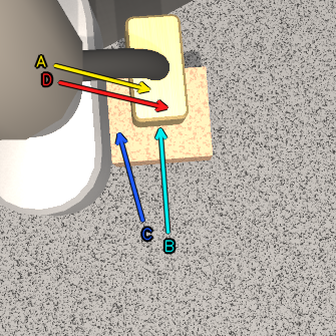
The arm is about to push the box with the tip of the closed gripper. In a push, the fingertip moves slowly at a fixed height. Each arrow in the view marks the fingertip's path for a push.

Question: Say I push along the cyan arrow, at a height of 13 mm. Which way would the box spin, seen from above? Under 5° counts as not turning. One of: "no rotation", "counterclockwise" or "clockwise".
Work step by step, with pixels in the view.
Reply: The push goes from (168, 232) to (160, 129).
In the view, it goes mostly up.
The center of mass is at (159, 118).
The push's line passes through the center of mass.
Pushing up, through the center of mass, slides it with almost no turn.
Answer: no rotation
